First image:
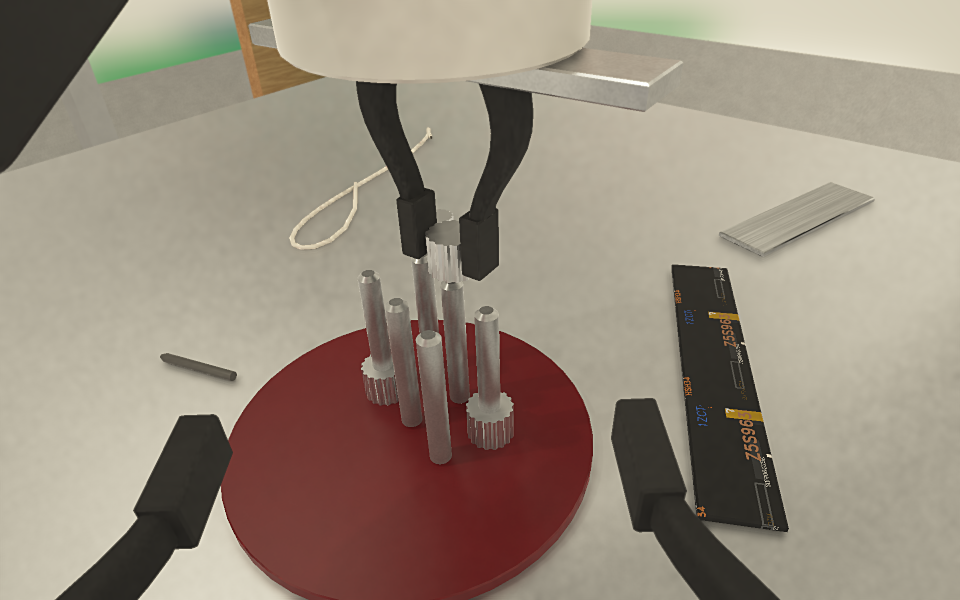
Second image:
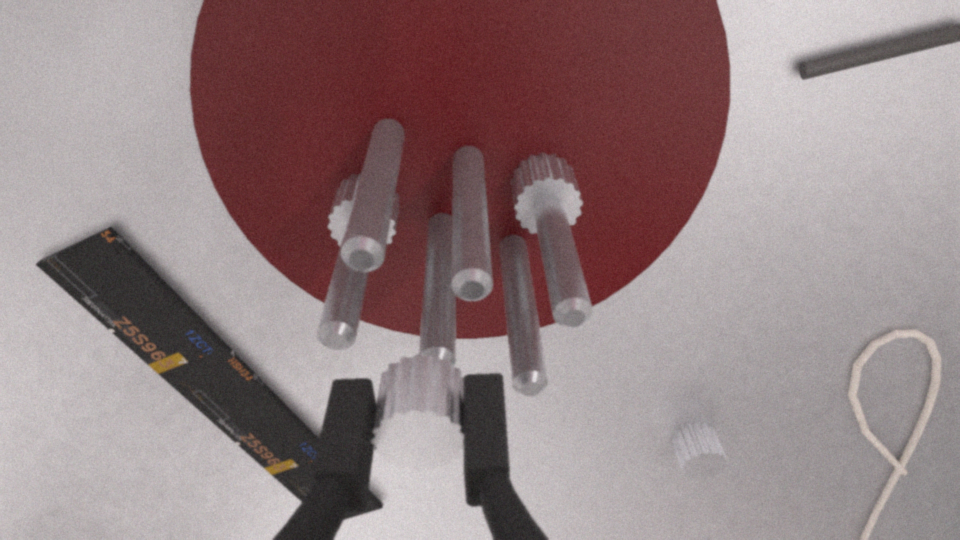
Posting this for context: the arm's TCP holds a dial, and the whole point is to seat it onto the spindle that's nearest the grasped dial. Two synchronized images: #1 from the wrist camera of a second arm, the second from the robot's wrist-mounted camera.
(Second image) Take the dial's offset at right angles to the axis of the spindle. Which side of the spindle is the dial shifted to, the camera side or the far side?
The camera side, 0.9 mm.
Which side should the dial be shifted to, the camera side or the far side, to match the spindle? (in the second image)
The far side, 0.9 mm.
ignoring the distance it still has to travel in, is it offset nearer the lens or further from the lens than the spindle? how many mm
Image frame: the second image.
nearer the lens, 0.9 mm
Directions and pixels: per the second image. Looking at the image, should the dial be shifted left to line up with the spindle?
No
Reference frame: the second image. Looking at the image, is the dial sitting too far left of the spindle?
Yes
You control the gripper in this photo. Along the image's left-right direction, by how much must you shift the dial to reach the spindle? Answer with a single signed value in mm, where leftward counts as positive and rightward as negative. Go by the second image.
-2.6 mm
